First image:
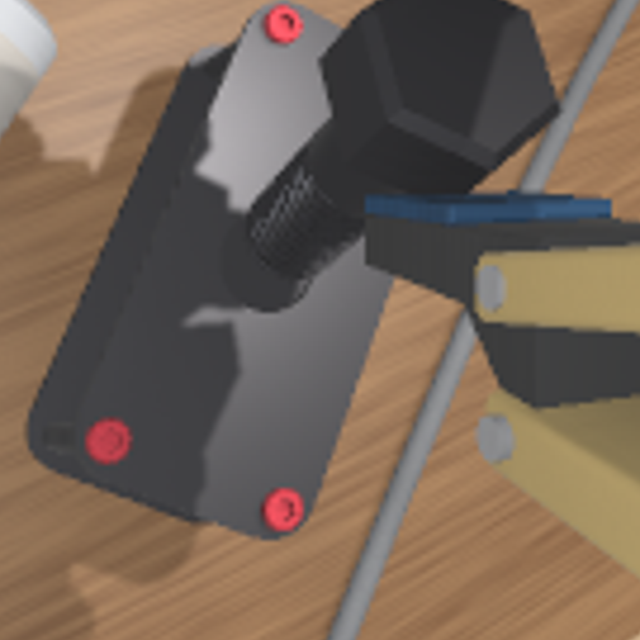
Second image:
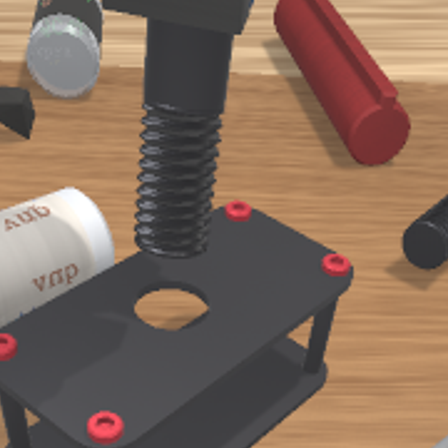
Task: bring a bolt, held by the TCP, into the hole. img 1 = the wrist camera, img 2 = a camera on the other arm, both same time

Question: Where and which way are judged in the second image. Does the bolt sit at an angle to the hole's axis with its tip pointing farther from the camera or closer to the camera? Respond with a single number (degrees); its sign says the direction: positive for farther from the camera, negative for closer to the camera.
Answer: -14.0
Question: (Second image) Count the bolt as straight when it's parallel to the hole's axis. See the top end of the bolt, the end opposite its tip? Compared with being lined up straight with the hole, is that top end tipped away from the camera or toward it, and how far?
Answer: Away from the camera, 14.0 degrees.
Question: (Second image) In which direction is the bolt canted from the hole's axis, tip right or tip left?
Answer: left
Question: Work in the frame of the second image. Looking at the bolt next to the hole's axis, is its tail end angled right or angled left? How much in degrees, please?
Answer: right, 3.8°
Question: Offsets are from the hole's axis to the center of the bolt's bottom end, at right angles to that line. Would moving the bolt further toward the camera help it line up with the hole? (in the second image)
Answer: Yes
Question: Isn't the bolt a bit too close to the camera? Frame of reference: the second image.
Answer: No
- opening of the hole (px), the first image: (268, 261)
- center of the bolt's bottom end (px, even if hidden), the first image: (289, 235)
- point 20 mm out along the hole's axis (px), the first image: (317, 249)
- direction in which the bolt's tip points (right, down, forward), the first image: [-0.45, 0.43, 0.79]
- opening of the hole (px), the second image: (171, 304)
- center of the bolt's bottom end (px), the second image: (170, 245)
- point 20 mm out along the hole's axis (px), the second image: (174, 223)
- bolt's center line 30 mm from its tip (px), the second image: (185, 87)
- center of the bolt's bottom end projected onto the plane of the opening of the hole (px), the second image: (169, 295)
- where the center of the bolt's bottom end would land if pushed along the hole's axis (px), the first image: (258, 244)
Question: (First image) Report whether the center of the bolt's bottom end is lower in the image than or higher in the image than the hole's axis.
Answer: higher
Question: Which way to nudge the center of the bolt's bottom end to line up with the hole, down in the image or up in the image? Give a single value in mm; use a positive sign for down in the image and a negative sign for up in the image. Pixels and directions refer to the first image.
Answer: 3.2
